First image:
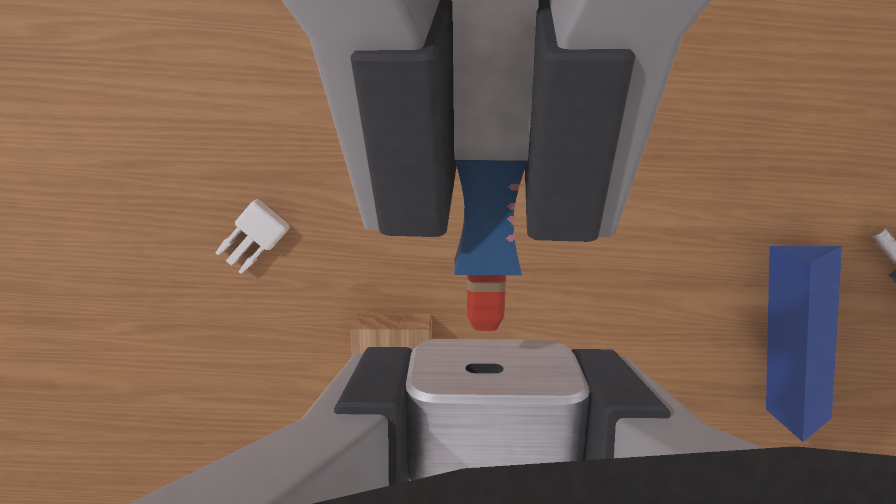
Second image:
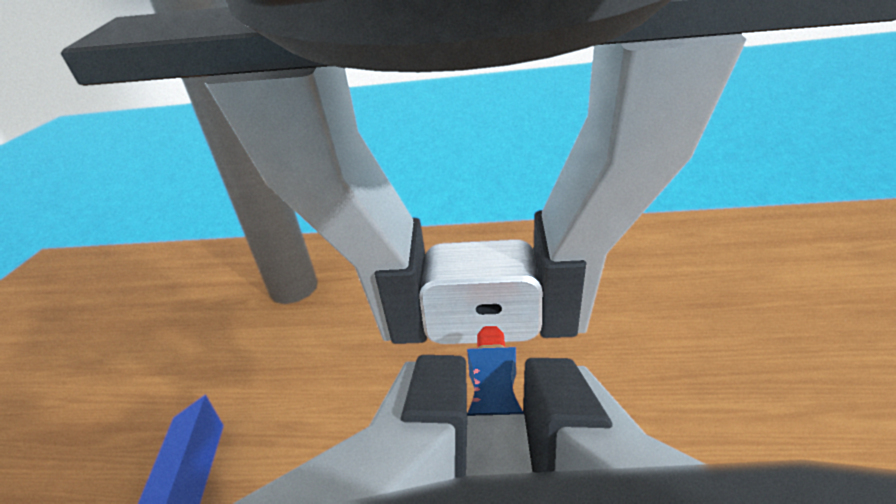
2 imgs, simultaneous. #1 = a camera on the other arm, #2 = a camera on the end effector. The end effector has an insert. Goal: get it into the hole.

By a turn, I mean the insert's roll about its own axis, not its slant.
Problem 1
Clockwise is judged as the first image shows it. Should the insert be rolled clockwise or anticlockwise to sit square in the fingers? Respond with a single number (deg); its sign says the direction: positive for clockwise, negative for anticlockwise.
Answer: 5
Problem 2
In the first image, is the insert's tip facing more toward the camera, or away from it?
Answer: away
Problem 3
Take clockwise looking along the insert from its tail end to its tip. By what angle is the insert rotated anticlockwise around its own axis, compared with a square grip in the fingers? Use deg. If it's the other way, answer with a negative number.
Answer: 5
